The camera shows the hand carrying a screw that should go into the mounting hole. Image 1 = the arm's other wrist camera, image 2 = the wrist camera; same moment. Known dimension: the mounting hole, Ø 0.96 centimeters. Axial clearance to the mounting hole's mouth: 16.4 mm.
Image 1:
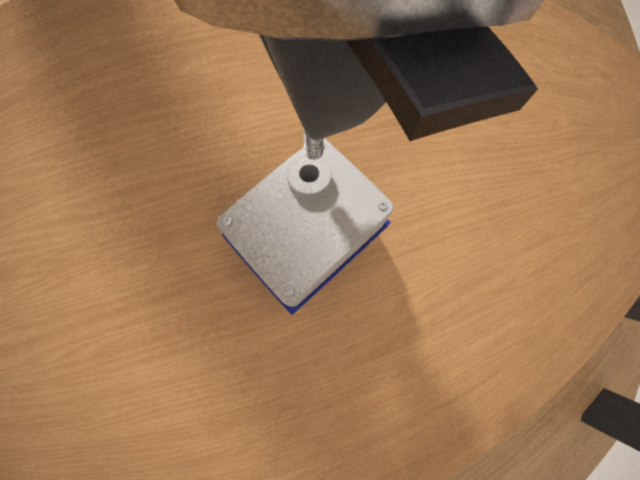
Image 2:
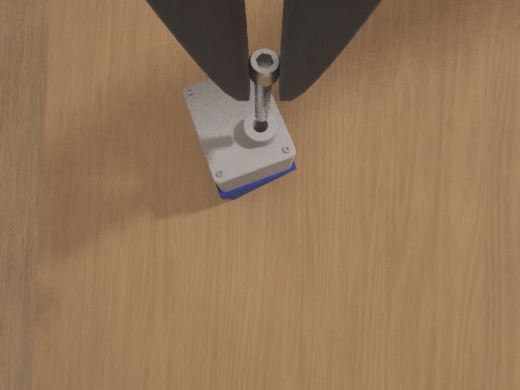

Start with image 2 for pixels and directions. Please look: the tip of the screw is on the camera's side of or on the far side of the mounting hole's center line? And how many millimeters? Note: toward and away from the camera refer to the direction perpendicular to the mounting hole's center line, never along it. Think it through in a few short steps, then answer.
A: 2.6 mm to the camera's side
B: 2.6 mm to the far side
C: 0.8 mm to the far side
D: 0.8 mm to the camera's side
Image 2: tip at (261, 115), mounting hole at (260, 125)
Image 1: tip at (314, 152), mounting hole at (309, 173)
Let g be the gap along the axis, d the offset away from image 2's camera, and s the offset to the right in image 2
s ≈ 0.8 mm
In image 2 it looks 5.2 mm out along the axis: 0.46 g + 0.89 d = 5.2
In image 1 it looks 8.7 mm out along the axis: 0.44 g - 0.34 d + 0.83 s = 8.7
Solving: g = 16.3 mm, d = -2.6 mm
So: A
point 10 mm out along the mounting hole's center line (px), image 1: (309, 163)
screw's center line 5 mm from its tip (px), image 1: (313, 146)
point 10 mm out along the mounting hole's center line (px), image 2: (260, 116)
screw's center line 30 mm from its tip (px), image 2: (263, 77)
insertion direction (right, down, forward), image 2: [0.00, 0.19, 0.98]
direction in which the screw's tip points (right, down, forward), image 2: [-0.05, 0.19, 0.98]
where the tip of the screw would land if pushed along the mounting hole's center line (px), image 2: (261, 129)
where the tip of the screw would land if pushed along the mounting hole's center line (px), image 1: (313, 169)
